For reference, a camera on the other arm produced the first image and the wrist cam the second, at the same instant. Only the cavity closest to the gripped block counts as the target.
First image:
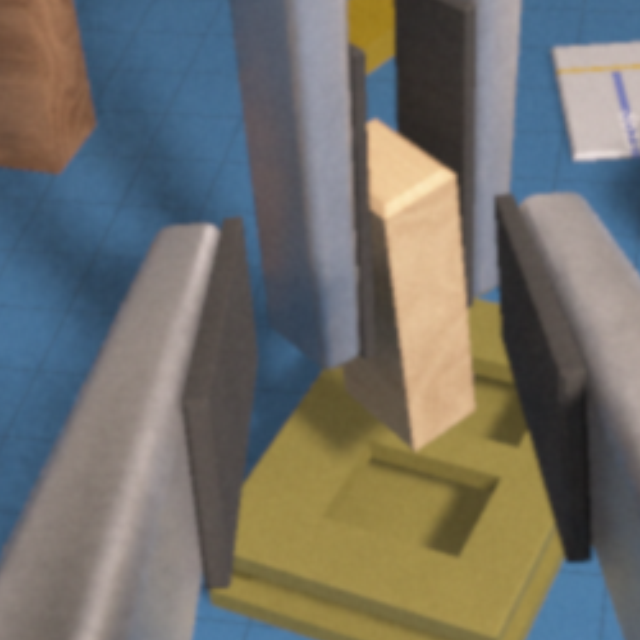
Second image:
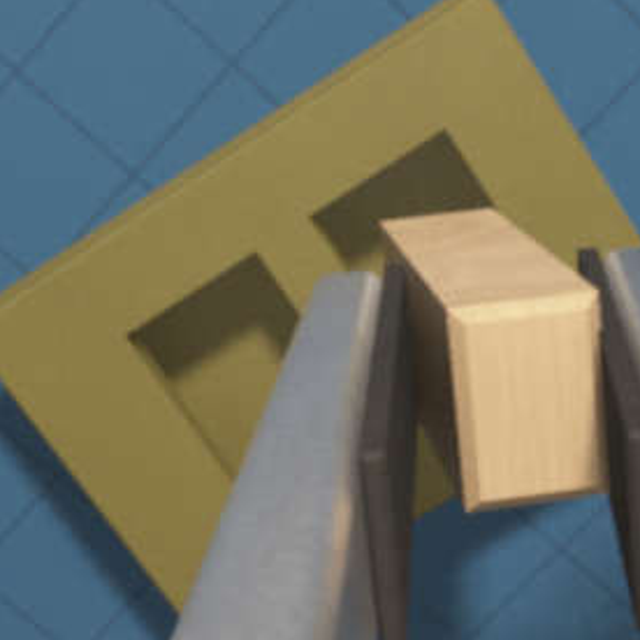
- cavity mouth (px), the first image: [412, 496]
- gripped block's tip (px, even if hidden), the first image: [410, 405]
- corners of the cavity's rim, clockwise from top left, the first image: [369, 440], [502, 477], [458, 557], [321, 516]
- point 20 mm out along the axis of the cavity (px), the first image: [407, 391]
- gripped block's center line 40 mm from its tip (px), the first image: [381, 179]
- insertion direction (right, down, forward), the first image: [0.08, 0.76, 0.64]
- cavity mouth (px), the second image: [431, 255]
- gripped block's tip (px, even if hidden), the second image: [442, 291]
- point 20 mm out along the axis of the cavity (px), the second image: [438, 307]
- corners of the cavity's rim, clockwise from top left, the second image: [308, 216], [445, 128], [552, 294], [418, 377]
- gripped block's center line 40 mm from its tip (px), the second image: [525, 396]
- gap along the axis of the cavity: 18.6 mm
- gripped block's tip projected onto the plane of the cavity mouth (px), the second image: [434, 245]
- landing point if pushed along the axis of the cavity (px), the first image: [414, 502]
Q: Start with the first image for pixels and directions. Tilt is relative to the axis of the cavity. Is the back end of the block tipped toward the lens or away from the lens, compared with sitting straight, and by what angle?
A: Toward the lens, 6.7°
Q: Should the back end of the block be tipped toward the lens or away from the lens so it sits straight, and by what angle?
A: Away from the lens, 6.7°
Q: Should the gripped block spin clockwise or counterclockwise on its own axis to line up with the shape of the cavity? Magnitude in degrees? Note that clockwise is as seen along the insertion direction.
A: counterclockwise, 27.5 deg
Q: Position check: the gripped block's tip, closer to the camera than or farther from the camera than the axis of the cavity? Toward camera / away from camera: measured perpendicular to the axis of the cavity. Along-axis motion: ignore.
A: closer
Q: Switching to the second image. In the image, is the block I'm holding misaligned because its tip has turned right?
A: No
